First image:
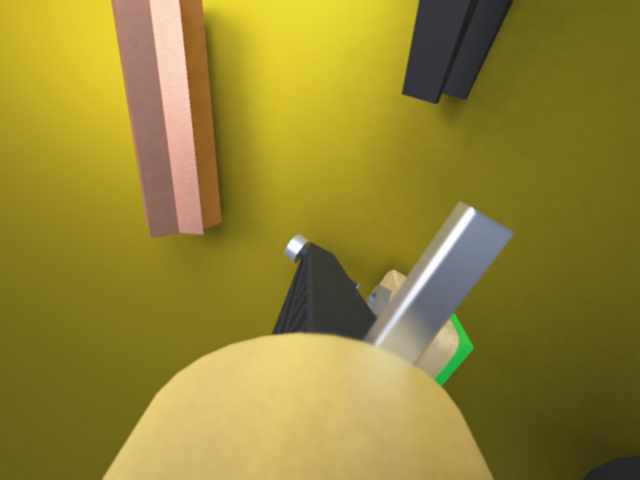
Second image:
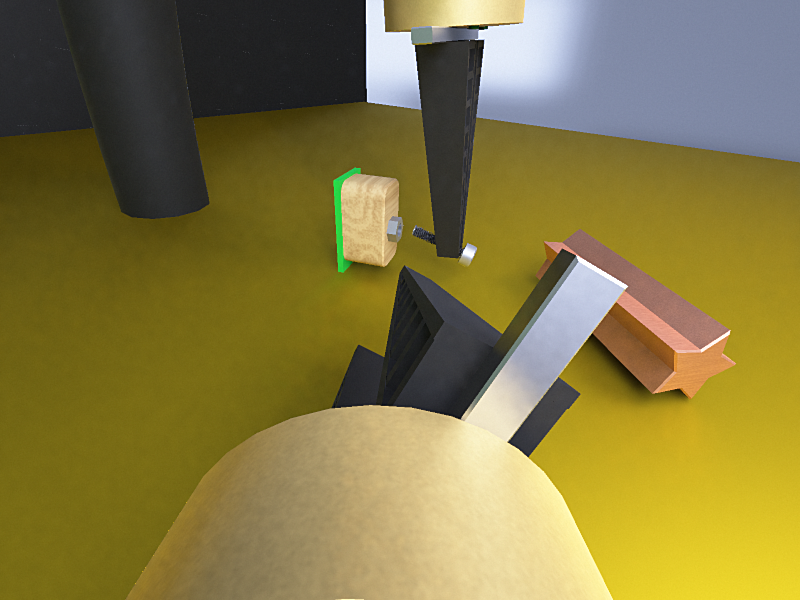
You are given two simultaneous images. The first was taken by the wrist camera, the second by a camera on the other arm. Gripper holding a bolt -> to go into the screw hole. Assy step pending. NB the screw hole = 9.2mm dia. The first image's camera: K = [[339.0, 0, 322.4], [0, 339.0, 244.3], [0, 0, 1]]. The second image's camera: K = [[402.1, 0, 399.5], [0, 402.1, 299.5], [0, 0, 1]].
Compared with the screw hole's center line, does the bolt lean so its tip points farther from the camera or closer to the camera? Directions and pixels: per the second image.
closer
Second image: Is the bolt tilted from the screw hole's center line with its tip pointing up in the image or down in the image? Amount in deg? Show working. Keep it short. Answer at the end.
Tip at (413,230)
30 mm back along its center line: (453,248)
If it were straight, that would be at (456,236)
The difference has a component of 12.6 px down in the image
At about 1.49 px/mm, that's 12.6 / 1.49 = 8.5 mm
Its back end leans asin(8.5 / 30) = 16° that way, so its tip points up in the image
Final answer: up, 16 degrees
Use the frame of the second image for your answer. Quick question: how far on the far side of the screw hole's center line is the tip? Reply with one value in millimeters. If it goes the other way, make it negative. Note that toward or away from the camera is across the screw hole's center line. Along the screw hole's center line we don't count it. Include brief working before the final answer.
The second image: tip at (413,230), screw hole at (399,230)
The first image: tip at (356,290), screw hole at (372,297)
Let g be the gap along the axis, d the offset away from the second image's camera, and s the offset downward in the second image
s ≈ -1.5 mm
In the second image it looks 9.8 mm out along the axis: 0.96 g + 0.26 d = 9.8
In the first image it looks 0.6 mm across the axis (down is positive): 0.71 d - 0.71 s = 0.6
Solving: g = 10.4 mm, d = -0.7 mm
Final answer: -0.7
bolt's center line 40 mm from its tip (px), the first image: (297,249)
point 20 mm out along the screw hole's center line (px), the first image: (340,280)
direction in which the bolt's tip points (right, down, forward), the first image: [0.81, 0.55, -0.23]
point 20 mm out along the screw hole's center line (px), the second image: (427,234)
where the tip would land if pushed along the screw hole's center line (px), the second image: (399,227)
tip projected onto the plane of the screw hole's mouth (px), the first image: (372,299)
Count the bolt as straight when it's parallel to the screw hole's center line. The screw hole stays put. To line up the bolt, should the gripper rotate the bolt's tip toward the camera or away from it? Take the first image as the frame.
Rotate the tip 17° away from the camera.
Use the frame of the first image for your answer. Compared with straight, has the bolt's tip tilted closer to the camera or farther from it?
Closer to the camera.
